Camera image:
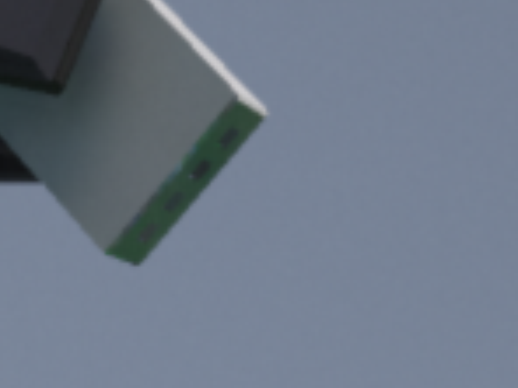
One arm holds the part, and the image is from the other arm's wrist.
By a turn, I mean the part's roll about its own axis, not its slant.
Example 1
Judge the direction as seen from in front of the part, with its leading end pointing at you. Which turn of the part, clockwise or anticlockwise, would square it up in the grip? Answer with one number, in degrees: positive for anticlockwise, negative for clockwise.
-14
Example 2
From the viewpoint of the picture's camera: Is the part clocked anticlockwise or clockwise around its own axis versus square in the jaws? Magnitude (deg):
anticlockwise, 14°
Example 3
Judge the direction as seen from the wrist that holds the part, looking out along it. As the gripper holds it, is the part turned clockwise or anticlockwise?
clockwise
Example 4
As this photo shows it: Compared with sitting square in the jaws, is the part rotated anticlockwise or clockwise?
anticlockwise
